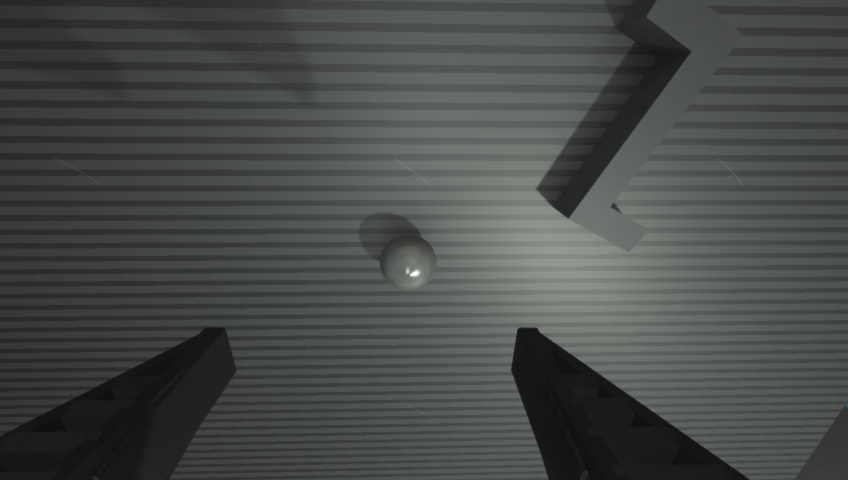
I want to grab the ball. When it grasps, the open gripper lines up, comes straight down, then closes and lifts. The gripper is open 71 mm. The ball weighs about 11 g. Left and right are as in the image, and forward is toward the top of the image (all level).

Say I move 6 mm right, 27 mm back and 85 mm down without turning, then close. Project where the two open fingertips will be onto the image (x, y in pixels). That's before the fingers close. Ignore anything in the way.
(340, 278) and (475, 279)

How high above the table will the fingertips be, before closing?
35 mm

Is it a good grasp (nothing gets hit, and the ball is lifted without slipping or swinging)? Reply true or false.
false

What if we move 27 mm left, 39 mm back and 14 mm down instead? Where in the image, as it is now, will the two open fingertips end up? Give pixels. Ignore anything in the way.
(199, 415) and (411, 413)

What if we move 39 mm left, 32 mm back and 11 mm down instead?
(147, 408) and (372, 407)

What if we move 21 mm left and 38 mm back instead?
(188, 454) and (430, 451)
